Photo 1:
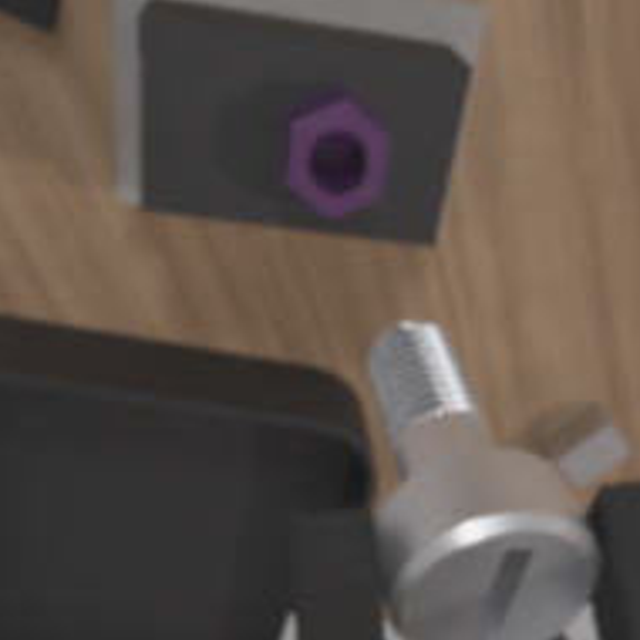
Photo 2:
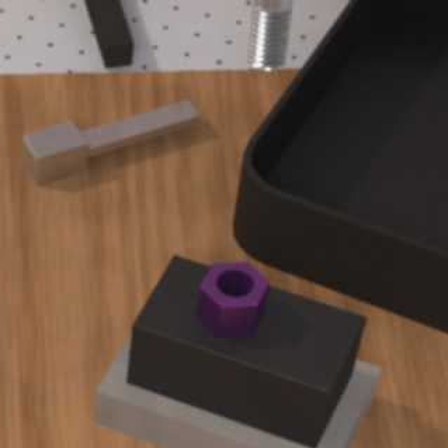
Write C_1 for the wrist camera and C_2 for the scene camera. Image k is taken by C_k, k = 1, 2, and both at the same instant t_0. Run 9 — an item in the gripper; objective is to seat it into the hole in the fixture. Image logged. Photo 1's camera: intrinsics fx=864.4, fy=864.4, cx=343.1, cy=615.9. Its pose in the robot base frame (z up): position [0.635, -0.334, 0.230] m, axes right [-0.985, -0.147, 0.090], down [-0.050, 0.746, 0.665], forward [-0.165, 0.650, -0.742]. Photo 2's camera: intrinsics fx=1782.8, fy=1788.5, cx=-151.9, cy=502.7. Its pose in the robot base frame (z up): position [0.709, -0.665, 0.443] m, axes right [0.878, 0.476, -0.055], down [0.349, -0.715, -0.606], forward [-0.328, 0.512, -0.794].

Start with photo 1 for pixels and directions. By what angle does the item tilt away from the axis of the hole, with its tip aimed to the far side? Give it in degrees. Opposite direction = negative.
-8
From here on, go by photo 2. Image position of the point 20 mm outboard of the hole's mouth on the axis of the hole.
[243, 234]
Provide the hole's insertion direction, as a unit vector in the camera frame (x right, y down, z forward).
[0.06, 0.61, 0.79]
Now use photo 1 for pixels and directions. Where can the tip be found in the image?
[409, 358]
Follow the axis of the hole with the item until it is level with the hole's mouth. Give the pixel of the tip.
[344, 162]
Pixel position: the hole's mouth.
[337, 163]
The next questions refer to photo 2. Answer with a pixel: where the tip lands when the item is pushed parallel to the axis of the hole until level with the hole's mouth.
[230, 282]
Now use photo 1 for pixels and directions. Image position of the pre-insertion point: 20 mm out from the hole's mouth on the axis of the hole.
[347, 196]
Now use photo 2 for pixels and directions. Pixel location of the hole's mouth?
[235, 283]
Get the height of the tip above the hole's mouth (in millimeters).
81.8
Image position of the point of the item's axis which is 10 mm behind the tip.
[270, 27]
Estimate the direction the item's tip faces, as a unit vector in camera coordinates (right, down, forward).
[0.07, 0.71, 0.70]
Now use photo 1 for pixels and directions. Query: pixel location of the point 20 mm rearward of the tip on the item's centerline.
[449, 468]
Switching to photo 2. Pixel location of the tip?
[266, 61]
